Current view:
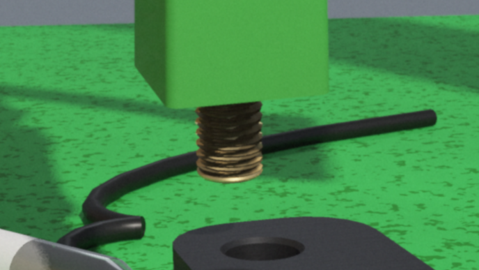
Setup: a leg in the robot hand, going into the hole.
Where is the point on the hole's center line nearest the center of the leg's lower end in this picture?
x=260, y=175
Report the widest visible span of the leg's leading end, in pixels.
64
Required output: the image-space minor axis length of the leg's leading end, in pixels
23
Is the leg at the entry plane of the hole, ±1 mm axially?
No
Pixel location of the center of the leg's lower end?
x=229, y=172
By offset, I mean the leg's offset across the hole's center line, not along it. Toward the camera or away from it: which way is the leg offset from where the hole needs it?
Away
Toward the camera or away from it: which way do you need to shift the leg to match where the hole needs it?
Toward
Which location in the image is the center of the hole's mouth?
x=262, y=248
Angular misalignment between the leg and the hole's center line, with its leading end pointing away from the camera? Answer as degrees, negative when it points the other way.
+8
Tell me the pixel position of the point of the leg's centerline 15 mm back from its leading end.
x=228, y=74
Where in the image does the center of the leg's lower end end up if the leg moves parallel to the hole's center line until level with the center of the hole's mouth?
x=231, y=244
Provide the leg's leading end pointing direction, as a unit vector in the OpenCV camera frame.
[0.02, 0.94, 0.35]
